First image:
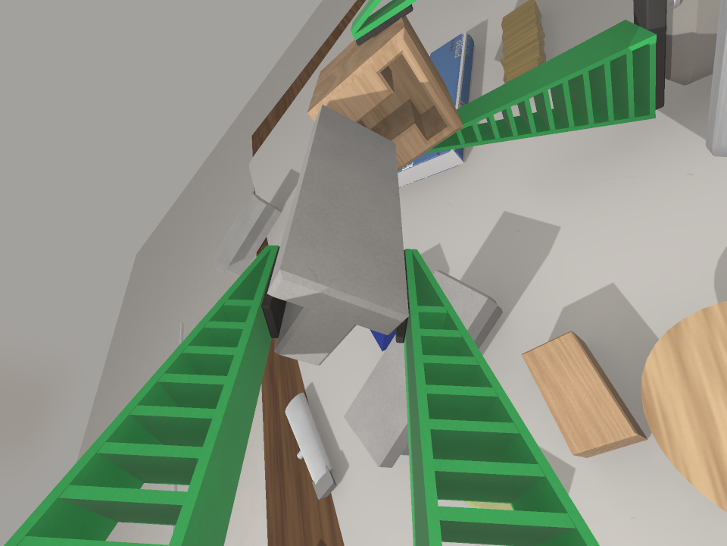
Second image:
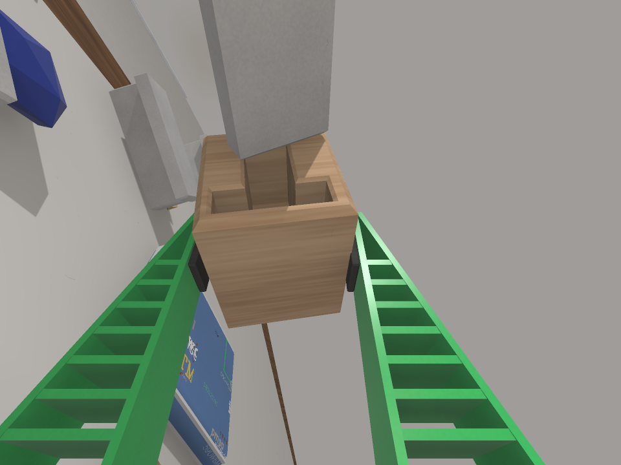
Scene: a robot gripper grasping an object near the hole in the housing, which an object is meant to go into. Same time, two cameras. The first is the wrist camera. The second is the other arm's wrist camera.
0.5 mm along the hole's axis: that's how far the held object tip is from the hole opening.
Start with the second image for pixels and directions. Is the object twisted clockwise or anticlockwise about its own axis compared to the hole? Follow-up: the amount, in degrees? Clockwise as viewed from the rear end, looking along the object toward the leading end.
Anticlockwise, 24 degrees
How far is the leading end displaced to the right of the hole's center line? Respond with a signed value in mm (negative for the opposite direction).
-0.2
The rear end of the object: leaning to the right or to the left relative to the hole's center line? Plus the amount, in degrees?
Left, 1 degree
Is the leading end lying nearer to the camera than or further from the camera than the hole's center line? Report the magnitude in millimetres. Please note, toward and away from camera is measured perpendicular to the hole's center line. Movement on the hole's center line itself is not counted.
Further, 23.8 mm
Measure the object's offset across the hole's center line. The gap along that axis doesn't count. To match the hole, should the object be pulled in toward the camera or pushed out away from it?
Pulled in
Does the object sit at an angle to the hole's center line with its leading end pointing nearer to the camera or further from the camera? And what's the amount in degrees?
Nearer, 1 degree
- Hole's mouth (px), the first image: [390, 120]
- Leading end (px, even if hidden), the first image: [342, 156]
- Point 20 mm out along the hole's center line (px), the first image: [392, 144]
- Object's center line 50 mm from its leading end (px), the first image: [332, 235]
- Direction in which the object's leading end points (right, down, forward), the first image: [0.04, -0.72, 0.69]
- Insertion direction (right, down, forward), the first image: [0.03, -0.71, 0.70]
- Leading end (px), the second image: [263, 127]
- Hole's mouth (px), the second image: [268, 169]
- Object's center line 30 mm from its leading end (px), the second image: [252, 23]
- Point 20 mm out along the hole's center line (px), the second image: [261, 100]
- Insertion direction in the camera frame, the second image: [0.00, 0.68, 0.73]
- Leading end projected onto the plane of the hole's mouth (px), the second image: [263, 128]
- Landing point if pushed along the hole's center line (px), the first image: [342, 155]
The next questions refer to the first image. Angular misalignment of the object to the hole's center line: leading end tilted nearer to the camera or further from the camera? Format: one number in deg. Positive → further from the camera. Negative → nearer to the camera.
-1
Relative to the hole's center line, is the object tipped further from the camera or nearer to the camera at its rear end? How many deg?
Further, 1 degree
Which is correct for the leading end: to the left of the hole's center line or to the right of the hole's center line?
Left
